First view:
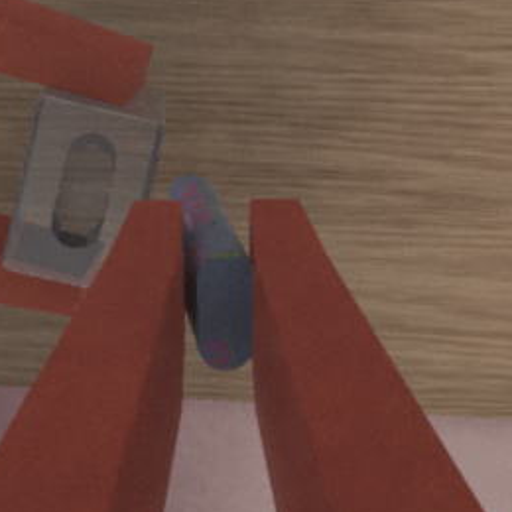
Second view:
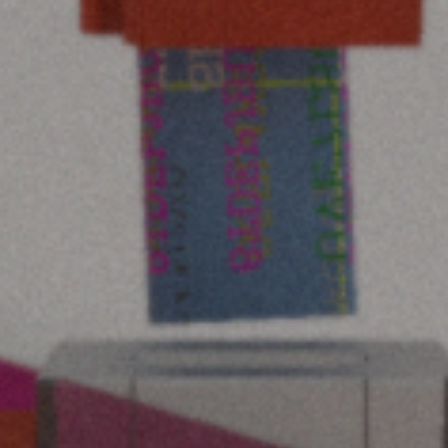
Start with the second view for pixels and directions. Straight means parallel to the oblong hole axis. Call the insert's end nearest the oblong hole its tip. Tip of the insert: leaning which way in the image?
Right
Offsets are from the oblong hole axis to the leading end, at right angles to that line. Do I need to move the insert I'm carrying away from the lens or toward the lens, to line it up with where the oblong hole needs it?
I need to move it toward the lens.
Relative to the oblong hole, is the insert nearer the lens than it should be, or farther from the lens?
Farther
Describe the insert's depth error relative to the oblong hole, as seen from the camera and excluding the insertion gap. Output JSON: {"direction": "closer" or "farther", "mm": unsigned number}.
{"direction": "farther", "mm": 17}
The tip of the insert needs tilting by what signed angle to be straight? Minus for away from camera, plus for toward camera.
-5°
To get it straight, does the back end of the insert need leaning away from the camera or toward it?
Toward the camera
